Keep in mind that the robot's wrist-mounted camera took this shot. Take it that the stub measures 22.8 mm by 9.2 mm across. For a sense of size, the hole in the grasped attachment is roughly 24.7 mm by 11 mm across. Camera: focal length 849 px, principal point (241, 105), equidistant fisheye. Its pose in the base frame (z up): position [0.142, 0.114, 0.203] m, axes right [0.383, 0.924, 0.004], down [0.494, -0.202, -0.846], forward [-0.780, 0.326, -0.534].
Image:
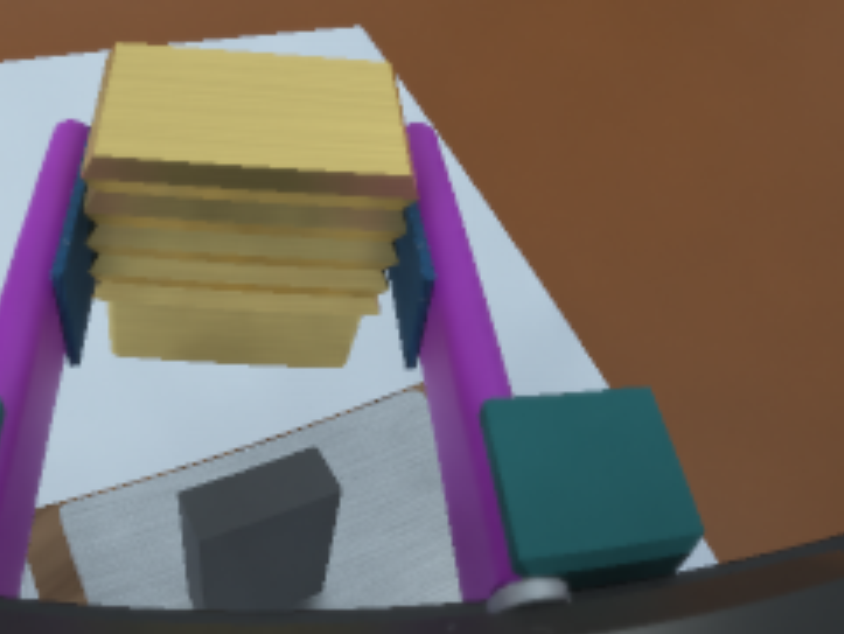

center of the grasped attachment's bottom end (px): (230, 311)
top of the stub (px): (260, 492)
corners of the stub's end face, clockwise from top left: (176, 492), (316, 445), (342, 489), (198, 541)
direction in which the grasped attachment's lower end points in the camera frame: [-0.08, 0.76, 0.65]
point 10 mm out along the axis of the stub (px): (261, 455)
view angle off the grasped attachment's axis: 36 deg
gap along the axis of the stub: 26.1 mm
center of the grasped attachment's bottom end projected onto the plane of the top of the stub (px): (231, 424)
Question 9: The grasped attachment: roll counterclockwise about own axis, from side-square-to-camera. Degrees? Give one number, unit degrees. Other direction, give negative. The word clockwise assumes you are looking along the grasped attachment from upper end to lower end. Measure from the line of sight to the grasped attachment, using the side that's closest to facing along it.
4
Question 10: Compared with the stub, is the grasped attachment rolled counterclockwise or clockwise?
clockwise
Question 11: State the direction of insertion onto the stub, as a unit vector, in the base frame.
[0.00, 0.00, -1.00]
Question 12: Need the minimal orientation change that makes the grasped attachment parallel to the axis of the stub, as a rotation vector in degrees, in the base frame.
[1, -9, 0]
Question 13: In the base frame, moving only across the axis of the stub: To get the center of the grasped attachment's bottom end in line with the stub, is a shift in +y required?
no
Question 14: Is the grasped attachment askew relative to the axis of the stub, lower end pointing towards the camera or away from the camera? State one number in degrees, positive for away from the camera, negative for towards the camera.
8
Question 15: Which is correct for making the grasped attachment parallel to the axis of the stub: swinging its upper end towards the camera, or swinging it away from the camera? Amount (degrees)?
away, 8 deg
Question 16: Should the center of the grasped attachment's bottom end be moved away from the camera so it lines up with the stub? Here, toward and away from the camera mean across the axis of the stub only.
no
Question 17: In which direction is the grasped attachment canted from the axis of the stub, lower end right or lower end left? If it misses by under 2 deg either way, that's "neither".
left
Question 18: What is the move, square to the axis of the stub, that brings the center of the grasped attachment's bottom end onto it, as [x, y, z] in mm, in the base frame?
[13.5, -0.9, 0.0]
